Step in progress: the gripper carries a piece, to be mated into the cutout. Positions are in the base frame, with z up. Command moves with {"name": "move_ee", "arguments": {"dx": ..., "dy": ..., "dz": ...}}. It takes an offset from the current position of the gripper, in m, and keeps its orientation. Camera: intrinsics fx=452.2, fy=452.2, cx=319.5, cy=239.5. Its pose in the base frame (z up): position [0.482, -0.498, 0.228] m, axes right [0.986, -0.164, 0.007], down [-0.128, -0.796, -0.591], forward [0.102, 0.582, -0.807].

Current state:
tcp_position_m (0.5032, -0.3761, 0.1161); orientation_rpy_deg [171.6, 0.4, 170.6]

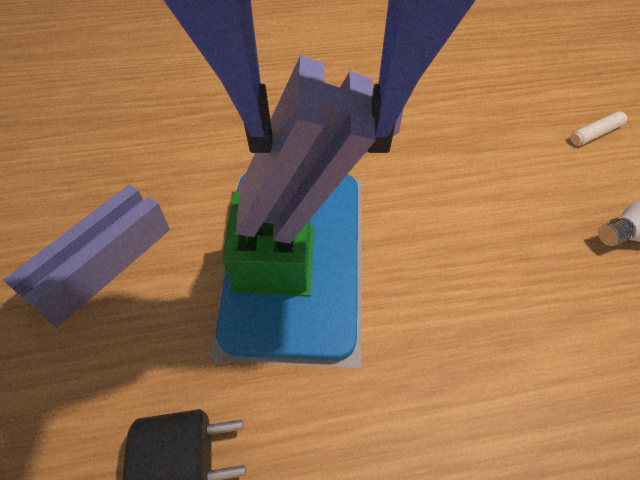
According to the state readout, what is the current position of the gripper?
(0.5032, -0.3761, 0.1161)
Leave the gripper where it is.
{"name": "move_ee", "arguments": {"dx": 0.0000, "dy": 0.0000, "dz": 0.0000}}
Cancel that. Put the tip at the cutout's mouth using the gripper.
{"name": "move_ee", "arguments": {"dx": 0.0002, "dy": -0.0005, "dz": -0.0087}}
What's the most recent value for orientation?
[171.6, 0.4, 170.6]
